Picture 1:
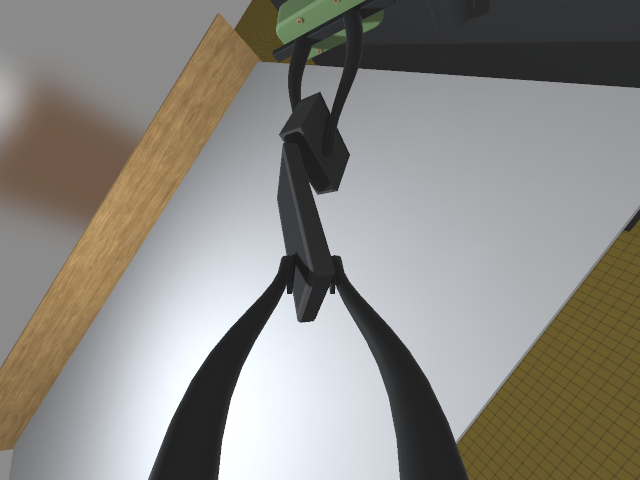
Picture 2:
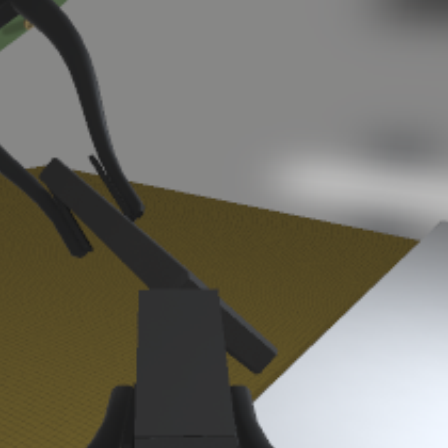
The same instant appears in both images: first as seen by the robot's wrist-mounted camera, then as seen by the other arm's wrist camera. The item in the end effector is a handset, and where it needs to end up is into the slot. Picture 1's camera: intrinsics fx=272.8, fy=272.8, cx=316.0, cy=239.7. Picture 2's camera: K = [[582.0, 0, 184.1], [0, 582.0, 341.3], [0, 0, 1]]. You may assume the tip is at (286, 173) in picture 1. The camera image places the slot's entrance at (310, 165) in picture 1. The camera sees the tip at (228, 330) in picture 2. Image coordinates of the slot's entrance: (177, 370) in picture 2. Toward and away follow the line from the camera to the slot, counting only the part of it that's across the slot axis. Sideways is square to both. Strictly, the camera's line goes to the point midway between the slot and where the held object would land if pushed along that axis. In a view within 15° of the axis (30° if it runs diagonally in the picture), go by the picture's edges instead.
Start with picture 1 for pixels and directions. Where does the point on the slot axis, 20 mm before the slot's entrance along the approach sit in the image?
(301, 184)
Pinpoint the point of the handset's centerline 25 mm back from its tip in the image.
(291, 196)
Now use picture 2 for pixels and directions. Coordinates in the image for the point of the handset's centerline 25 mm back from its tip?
(184, 290)
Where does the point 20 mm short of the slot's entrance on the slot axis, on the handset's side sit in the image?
(175, 319)
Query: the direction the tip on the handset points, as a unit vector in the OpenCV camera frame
[0.48, 0.50, -0.72]
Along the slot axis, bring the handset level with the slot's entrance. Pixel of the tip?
(231, 357)
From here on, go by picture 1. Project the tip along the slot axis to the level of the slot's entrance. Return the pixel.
(291, 164)
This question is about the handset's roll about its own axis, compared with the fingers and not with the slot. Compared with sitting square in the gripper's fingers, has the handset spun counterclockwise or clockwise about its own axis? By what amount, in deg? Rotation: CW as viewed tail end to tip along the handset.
11 deg clockwise
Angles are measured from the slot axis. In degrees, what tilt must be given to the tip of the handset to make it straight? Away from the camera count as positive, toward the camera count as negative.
-16°
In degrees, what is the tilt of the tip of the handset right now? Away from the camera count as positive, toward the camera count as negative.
+16°
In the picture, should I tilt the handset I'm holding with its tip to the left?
No
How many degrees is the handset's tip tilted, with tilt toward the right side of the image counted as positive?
-24°
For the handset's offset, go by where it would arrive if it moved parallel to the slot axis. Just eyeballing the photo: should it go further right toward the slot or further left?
It should go further right.
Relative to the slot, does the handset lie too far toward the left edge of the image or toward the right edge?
It lies too far toward the left edge.
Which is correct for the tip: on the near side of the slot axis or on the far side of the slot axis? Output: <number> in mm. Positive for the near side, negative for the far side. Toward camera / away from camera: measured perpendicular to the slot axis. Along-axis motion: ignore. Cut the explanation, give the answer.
-8.0
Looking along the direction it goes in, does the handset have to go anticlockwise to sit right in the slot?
Yes
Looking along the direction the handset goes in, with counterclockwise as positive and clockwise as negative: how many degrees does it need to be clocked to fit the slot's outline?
40°
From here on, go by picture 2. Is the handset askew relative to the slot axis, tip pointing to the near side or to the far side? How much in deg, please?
7 deg to the near side
